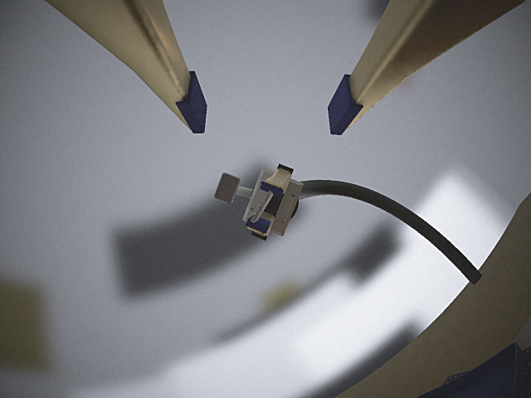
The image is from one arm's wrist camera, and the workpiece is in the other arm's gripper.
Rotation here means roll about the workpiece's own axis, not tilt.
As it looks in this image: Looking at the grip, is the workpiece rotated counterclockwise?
No
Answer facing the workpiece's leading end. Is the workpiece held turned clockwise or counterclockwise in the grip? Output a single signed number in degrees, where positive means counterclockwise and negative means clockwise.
-10
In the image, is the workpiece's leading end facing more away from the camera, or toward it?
Toward
